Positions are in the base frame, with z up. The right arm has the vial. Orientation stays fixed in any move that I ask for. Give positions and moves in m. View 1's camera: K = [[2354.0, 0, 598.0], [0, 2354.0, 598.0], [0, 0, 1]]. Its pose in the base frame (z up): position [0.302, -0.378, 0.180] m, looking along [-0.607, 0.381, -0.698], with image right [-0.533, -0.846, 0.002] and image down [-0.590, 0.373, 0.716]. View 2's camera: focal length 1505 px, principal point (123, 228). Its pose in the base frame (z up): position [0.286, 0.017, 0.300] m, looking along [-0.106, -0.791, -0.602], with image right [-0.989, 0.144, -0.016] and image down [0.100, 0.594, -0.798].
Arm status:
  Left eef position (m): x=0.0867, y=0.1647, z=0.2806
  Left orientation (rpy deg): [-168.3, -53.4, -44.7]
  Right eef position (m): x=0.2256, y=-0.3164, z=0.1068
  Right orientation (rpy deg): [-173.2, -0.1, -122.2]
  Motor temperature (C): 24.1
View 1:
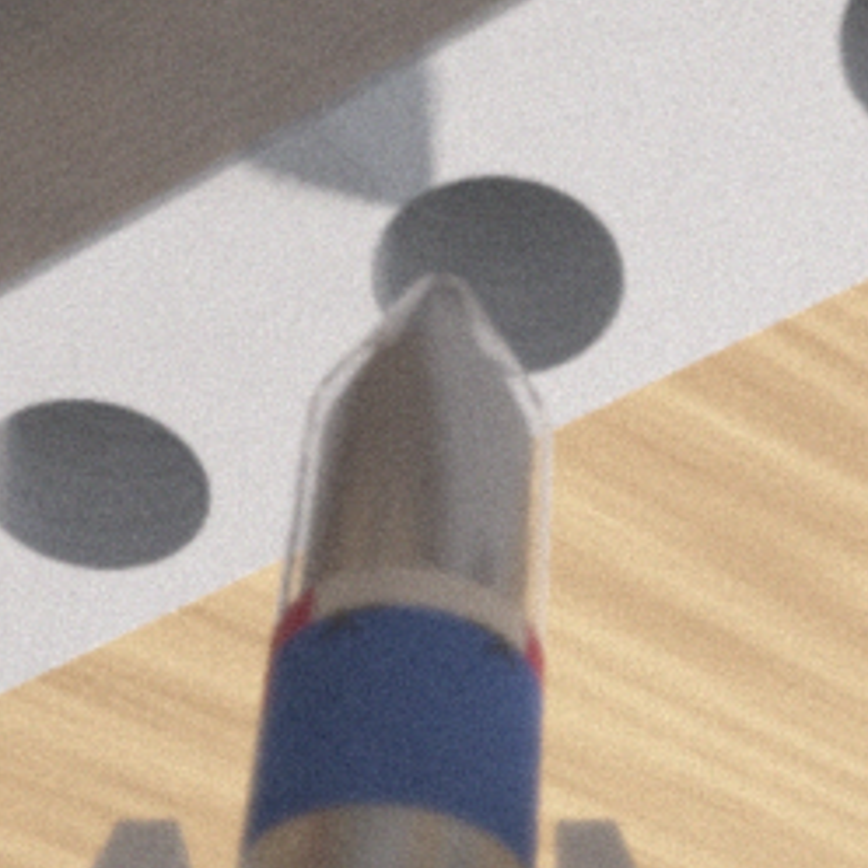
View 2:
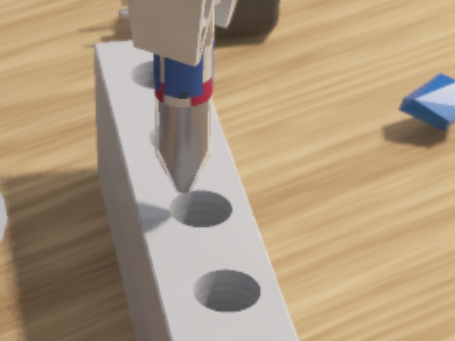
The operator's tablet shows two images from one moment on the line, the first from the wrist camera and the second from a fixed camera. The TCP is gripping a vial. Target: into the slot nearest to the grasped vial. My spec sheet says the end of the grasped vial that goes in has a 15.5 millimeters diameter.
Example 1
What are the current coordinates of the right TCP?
x=0.2256, y=-0.3164, z=0.1068
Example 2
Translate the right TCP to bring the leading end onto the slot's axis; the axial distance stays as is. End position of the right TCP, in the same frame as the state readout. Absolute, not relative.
x=0.2203, y=-0.3171, z=0.1068
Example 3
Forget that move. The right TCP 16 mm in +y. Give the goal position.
x=0.2256, y=-0.3004, z=0.1068
